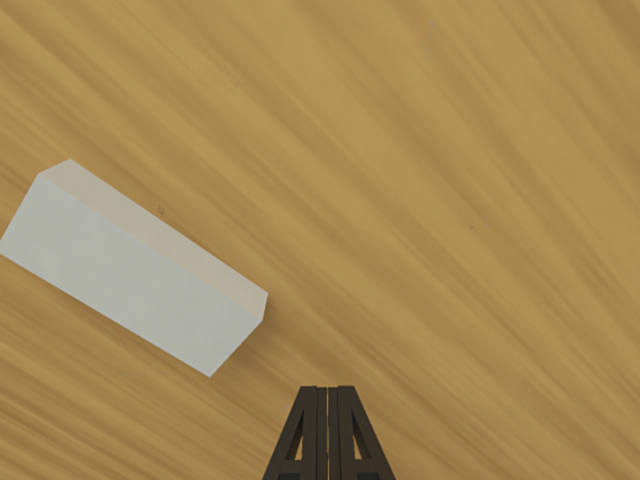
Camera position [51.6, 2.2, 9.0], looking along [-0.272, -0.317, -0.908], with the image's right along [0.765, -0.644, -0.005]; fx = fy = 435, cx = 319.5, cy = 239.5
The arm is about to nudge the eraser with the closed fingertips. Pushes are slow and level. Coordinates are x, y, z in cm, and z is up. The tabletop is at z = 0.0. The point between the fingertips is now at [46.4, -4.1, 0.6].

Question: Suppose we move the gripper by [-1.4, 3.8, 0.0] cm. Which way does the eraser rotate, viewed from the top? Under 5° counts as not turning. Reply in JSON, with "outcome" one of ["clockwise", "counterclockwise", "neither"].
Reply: {"outcome": "clockwise"}

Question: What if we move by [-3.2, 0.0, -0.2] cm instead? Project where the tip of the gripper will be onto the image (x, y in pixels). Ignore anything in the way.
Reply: [239, 442]

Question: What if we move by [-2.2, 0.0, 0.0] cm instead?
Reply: [265, 432]
